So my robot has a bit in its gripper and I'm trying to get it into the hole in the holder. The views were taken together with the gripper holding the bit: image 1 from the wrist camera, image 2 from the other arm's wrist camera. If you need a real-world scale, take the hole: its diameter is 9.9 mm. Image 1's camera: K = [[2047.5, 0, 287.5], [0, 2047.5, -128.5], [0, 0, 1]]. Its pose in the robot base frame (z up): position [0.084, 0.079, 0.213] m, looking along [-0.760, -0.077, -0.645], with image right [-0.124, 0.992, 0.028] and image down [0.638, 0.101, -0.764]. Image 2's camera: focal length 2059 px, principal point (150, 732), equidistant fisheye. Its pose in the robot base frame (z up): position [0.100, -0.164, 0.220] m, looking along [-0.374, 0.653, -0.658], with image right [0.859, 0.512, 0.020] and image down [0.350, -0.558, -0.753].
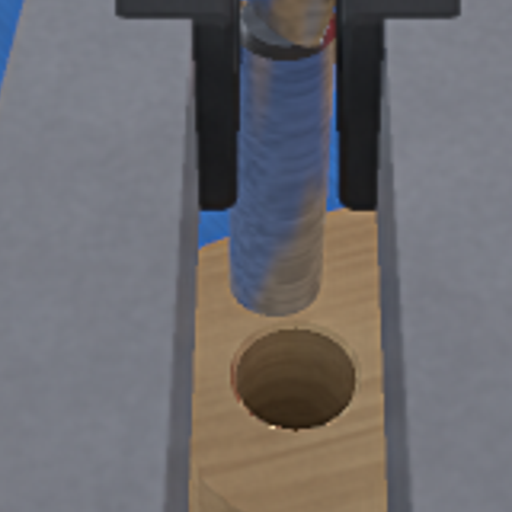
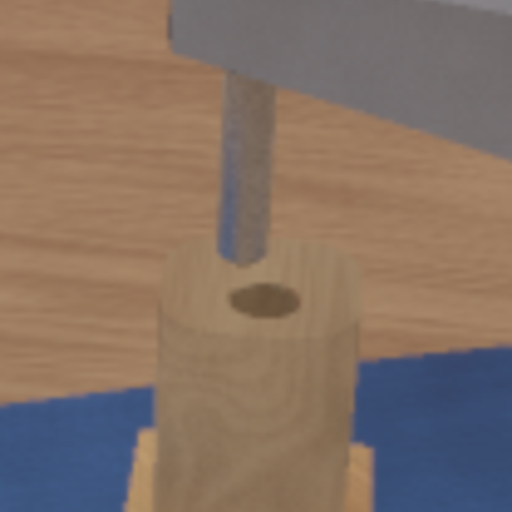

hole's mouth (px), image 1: (295, 374)
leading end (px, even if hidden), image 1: (274, 284)
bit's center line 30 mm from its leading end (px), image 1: (284, 15)
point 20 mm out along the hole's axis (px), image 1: (303, 213)
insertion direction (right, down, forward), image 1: [-0.03, 0.76, 0.65]
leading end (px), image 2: (241, 255)
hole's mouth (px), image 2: (264, 300)
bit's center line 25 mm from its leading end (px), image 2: (249, 94)
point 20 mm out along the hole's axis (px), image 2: (271, 175)
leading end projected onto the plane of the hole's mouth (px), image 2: (239, 301)
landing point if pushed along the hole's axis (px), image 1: (272, 342)

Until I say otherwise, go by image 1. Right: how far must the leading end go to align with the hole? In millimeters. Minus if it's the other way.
2.0

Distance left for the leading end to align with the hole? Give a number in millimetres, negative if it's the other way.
-2.0

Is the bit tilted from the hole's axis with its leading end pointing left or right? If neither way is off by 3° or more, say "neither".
neither

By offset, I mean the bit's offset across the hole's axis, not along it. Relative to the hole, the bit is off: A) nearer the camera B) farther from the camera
B

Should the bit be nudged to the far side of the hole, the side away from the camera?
No
